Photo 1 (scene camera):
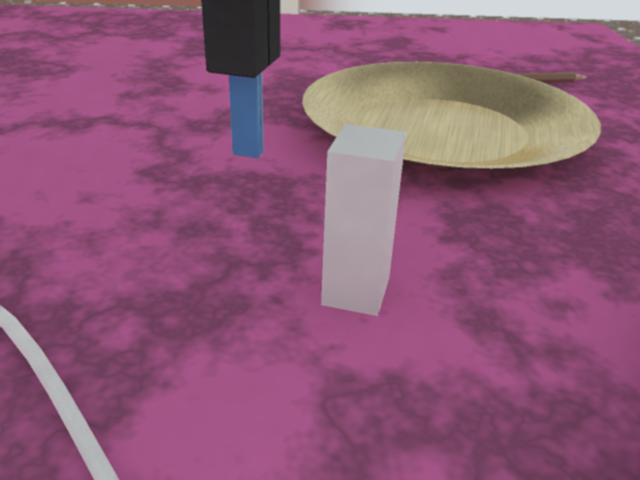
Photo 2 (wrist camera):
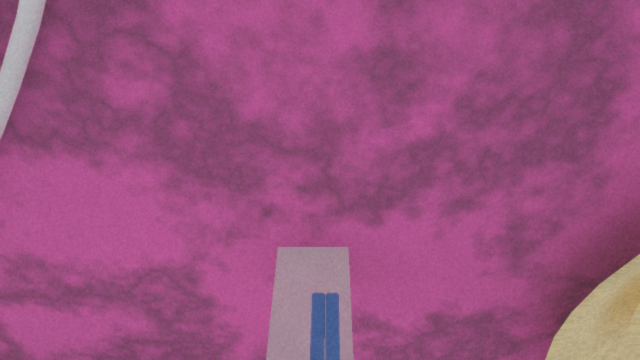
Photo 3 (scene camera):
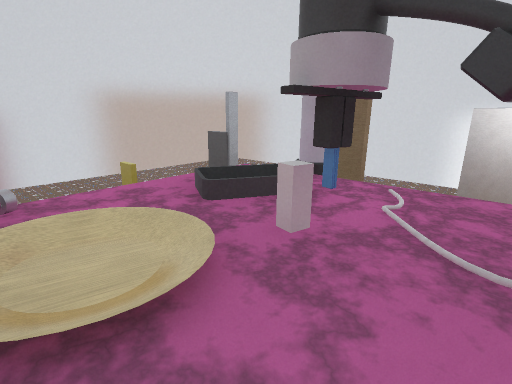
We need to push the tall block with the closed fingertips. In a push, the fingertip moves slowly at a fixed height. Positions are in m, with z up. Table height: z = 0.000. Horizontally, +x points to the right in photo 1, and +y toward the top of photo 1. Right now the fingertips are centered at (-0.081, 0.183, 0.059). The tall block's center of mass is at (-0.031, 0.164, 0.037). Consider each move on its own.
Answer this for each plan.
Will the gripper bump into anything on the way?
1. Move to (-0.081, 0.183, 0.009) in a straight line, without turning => No
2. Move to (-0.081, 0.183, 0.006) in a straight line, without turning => No
